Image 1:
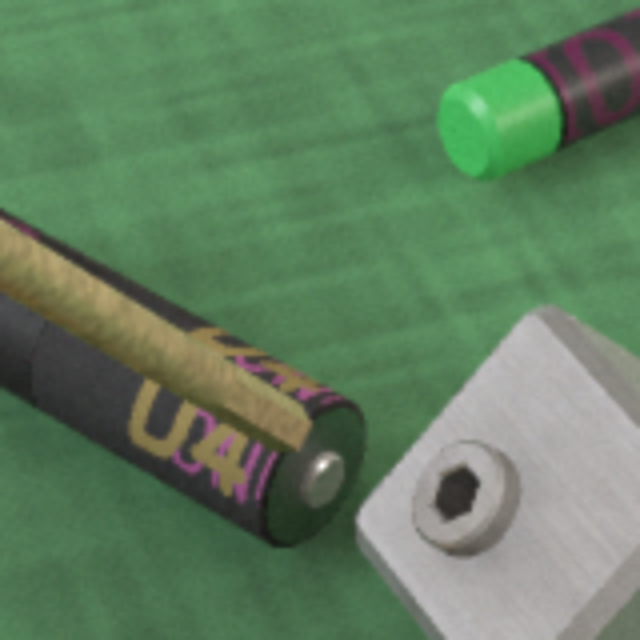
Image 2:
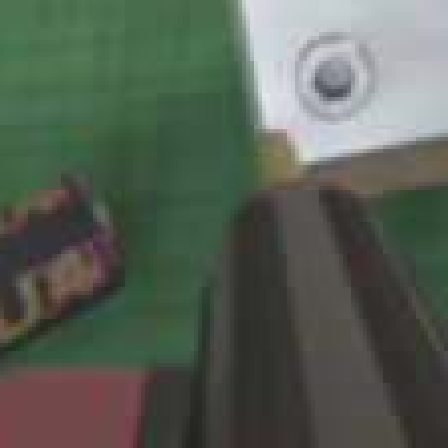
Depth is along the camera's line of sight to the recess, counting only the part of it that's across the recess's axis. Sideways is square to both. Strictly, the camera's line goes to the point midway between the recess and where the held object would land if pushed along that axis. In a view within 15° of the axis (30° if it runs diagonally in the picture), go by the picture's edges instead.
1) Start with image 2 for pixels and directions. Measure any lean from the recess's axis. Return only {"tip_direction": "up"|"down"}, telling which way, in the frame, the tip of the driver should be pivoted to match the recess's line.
{"tip_direction": "up"}

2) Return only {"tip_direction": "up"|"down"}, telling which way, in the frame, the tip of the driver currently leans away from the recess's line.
{"tip_direction": "down"}

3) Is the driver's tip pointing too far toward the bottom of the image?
Yes

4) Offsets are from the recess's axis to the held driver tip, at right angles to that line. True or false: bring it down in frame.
False

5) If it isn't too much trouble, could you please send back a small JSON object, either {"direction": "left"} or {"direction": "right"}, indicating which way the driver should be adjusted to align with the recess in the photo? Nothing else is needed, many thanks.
{"direction": "right"}

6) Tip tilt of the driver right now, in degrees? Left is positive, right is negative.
+4°

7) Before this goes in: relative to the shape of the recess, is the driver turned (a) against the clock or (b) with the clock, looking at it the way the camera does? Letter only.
b
